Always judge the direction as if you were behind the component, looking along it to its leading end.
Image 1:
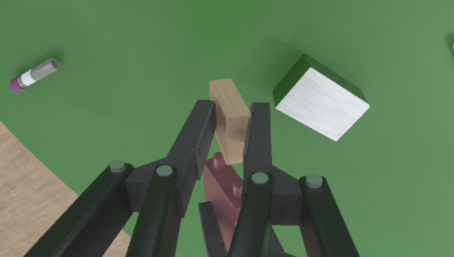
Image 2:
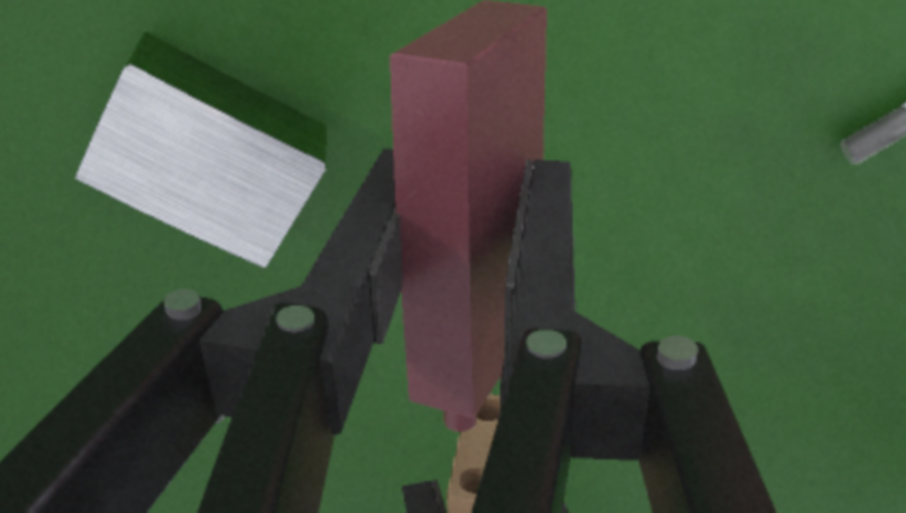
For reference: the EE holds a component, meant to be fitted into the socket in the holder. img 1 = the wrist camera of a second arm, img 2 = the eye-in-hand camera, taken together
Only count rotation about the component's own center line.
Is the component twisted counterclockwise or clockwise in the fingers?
clockwise
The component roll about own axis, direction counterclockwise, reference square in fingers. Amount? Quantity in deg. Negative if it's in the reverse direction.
-15
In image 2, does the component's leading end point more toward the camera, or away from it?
away
